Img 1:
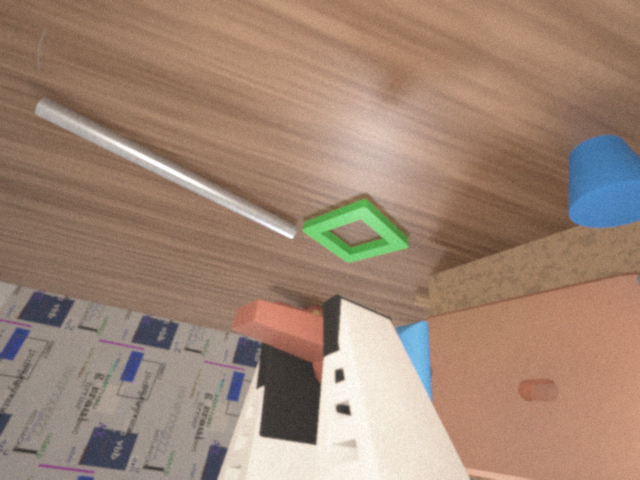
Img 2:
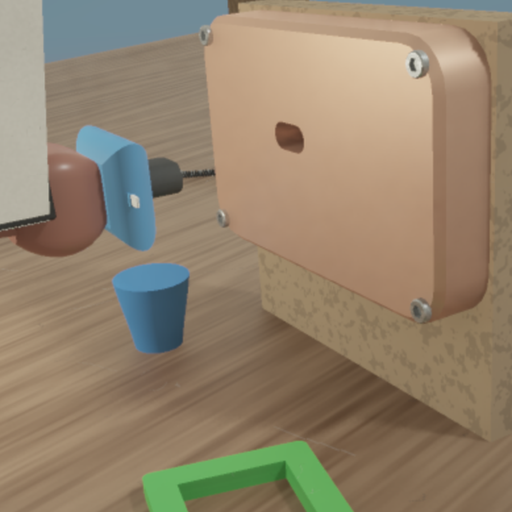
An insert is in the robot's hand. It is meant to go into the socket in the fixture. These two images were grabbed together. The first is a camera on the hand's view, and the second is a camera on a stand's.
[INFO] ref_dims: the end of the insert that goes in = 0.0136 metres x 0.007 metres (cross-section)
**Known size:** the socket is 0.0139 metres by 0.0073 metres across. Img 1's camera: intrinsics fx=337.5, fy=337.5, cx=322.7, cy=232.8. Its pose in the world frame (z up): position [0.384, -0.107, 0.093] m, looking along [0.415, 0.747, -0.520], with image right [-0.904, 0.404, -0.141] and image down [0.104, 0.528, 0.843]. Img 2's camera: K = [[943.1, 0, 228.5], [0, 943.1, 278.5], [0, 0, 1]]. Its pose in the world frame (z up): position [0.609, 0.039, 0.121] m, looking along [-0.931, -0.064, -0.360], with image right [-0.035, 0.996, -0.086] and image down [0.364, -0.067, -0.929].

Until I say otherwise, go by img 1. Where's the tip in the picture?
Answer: [416, 373]
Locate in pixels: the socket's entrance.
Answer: [537, 390]
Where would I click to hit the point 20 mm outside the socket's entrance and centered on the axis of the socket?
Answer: [504, 377]
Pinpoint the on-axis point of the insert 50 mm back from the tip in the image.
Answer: [294, 331]
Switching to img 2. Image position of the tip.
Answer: [171, 174]
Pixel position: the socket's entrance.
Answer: [289, 137]
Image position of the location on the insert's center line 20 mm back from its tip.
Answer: [84, 191]
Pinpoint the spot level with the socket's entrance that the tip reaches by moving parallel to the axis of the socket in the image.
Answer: [328, 139]
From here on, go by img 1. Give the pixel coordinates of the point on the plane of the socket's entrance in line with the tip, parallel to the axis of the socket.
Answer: [491, 397]
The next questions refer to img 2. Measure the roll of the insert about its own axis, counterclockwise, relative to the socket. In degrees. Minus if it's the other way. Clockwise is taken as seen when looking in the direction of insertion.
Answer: +2
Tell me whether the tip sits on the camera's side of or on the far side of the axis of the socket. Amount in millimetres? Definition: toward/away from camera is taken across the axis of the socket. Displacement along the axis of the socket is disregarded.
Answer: camera's side, 17.8 mm
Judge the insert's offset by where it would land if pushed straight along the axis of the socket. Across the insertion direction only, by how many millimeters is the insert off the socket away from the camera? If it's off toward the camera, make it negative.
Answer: -17.8 mm
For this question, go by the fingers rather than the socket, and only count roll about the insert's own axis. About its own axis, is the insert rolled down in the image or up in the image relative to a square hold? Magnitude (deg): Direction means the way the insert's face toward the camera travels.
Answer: down, 11°
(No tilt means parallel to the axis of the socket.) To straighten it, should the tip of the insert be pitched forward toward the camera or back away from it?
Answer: The tip should be pitched back away from the camera.
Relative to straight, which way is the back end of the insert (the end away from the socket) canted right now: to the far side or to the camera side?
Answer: Far side
